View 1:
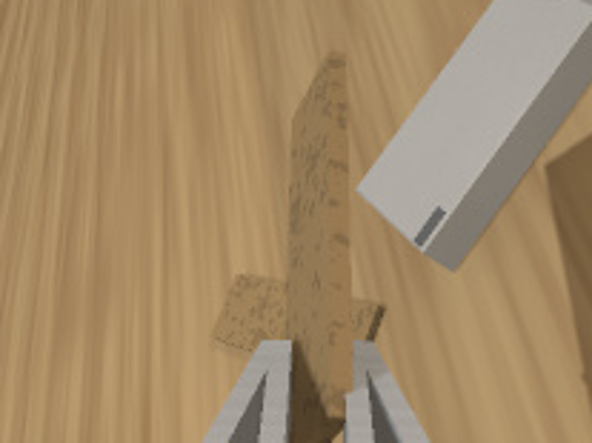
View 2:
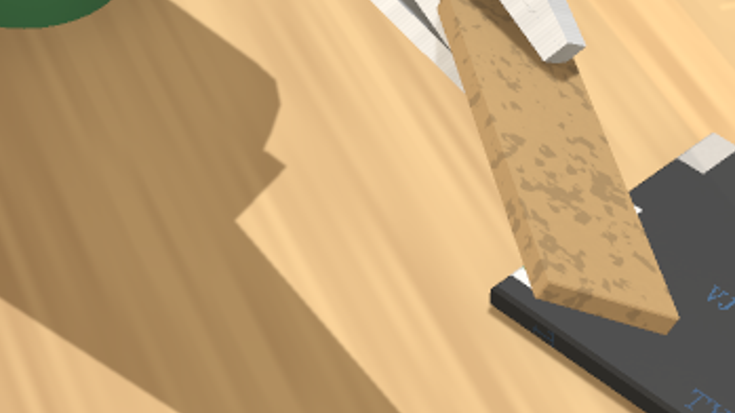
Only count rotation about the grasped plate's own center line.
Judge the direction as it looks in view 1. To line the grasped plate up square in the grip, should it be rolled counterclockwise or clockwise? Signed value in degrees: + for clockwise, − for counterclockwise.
-20
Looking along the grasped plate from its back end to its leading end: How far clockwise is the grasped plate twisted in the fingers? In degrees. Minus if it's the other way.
+20
